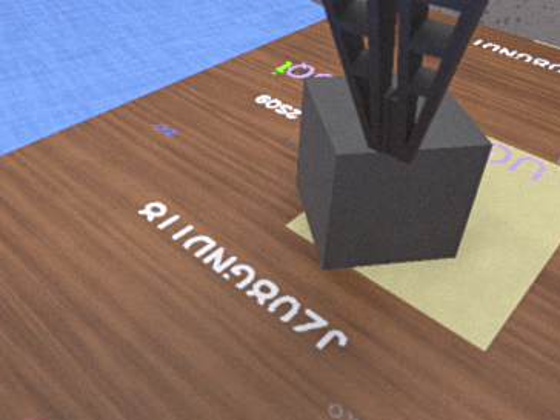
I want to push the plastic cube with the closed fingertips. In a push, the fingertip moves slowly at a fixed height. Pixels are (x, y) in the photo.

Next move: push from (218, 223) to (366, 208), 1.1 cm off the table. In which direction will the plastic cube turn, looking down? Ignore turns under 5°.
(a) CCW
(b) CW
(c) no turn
a
